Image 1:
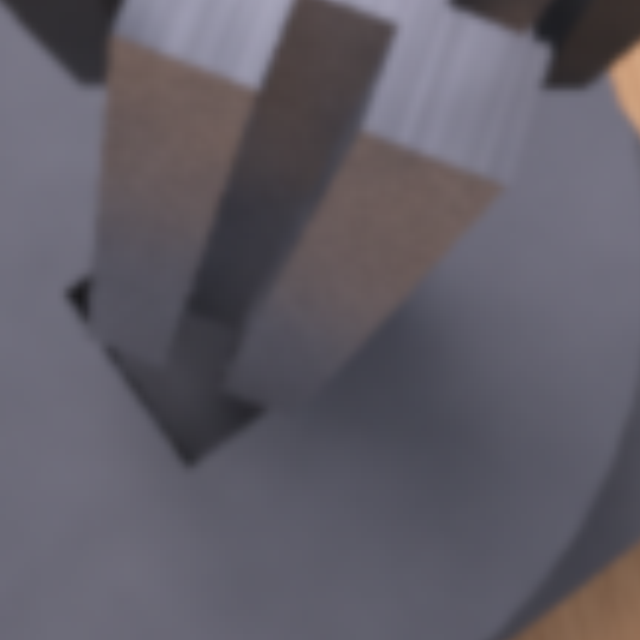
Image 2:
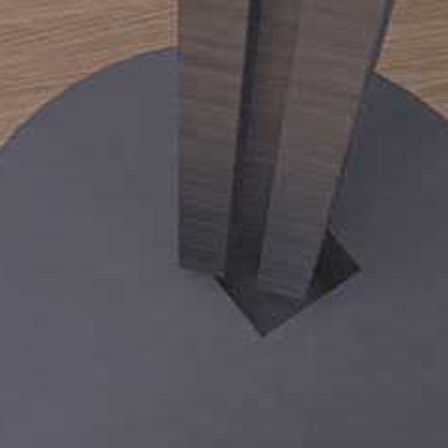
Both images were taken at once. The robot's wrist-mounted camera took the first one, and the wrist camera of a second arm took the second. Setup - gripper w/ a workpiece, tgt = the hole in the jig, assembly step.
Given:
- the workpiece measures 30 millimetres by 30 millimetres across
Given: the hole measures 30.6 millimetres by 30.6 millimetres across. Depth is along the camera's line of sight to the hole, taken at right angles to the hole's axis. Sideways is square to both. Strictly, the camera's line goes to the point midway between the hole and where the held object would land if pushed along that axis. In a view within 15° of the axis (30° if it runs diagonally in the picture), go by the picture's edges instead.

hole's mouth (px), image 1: (212, 316)
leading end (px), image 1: (227, 276)
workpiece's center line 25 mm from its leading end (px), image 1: (245, 235)
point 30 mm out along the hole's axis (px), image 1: (198, 292)
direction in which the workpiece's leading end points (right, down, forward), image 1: [-0.12, 0.24, 0.97]
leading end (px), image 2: (259, 231)
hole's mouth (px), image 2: (273, 256)
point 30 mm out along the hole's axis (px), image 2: (302, 188)
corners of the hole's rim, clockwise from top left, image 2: (185, 242), (283, 178), (362, 269), (262, 337)
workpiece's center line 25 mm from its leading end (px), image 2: (270, 156)
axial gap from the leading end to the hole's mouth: 7 mm
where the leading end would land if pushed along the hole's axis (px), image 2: (253, 246)
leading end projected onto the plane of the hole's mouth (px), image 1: (230, 282)

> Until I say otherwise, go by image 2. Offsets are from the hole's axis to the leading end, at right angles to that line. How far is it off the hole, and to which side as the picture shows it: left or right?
5 mm to the left

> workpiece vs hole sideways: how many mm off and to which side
5 mm, left

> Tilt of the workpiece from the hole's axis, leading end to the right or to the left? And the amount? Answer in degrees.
8° right

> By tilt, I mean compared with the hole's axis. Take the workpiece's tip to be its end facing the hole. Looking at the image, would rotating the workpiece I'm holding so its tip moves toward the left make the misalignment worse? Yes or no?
No

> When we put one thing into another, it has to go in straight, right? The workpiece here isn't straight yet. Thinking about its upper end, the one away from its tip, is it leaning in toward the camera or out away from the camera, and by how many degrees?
Out away from the camera, 6 degrees.

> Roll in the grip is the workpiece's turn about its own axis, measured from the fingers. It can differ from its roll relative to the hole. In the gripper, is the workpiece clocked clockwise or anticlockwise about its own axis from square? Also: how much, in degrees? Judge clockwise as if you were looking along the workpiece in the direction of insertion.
20° clockwise

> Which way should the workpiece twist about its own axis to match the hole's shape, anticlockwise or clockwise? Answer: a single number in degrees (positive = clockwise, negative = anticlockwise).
34

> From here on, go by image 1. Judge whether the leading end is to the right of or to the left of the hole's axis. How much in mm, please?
3 mm right

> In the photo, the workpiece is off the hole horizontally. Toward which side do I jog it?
The left side
